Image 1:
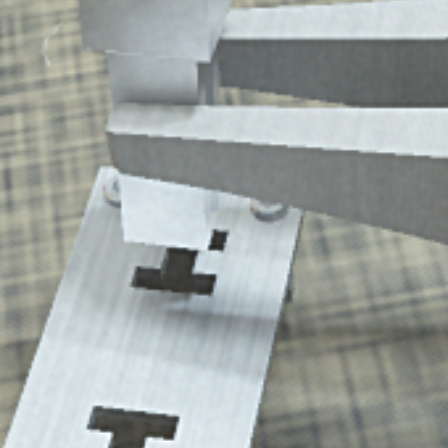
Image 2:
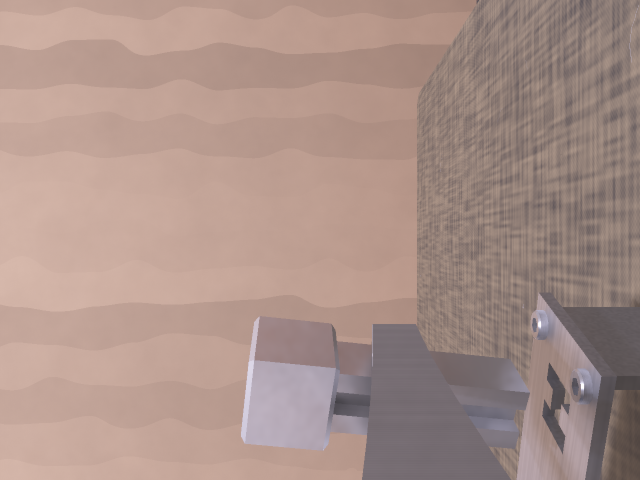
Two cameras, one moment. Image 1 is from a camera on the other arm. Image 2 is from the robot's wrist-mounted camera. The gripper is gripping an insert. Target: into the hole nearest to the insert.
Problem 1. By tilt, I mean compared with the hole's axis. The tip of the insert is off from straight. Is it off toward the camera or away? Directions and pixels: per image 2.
away

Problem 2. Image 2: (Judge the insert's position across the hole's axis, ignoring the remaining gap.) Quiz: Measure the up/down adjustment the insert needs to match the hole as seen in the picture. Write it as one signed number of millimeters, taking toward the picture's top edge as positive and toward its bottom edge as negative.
-0.9 mm

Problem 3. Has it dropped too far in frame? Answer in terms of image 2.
No

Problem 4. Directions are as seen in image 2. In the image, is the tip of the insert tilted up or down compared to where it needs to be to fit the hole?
down

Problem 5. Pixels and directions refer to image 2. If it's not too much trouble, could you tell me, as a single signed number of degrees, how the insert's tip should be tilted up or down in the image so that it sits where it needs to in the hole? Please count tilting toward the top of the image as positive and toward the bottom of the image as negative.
+5°

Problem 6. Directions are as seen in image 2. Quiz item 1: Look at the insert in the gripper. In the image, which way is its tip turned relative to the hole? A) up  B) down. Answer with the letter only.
B
